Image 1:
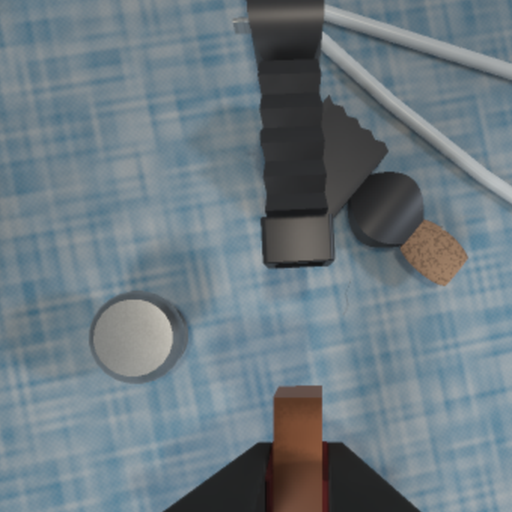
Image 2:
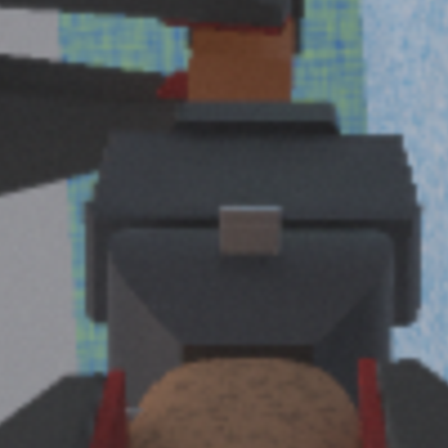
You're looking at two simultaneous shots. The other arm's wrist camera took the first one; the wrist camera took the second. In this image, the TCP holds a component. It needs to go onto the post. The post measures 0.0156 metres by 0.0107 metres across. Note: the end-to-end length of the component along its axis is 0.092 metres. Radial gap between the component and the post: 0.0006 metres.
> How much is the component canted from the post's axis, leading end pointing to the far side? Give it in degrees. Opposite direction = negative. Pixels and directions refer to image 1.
0
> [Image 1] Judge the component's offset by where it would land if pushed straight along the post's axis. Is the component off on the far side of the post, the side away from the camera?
Yes
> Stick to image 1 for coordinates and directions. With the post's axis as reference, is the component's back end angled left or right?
Left
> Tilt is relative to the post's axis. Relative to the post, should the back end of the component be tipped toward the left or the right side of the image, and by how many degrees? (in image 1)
Toward the right side, 3 degrees
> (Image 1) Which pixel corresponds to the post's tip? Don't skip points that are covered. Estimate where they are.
x=299, y=391
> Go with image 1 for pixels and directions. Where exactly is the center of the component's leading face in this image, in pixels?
x=299, y=265
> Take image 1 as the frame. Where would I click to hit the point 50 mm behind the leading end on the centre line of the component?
x=288, y=53
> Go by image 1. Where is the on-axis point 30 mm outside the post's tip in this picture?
x=298, y=261
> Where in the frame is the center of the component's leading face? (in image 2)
x=256, y=159
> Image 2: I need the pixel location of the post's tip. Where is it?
x=240, y=91
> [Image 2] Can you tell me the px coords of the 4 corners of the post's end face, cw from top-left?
x=189, y=54, x=293, y=60, x=290, y=128, x=186, y=123
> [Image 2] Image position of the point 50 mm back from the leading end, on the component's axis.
x=251, y=303
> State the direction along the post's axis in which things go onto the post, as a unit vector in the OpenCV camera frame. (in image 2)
[0.00, -0.21, 0.98]
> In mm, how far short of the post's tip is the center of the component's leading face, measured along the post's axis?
29.4 mm
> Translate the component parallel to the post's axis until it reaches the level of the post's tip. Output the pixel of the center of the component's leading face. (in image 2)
x=258, y=92
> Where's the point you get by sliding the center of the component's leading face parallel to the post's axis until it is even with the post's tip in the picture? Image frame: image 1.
x=299, y=389
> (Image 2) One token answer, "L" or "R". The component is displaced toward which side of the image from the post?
R
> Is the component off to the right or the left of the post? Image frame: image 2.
It's off to the right.
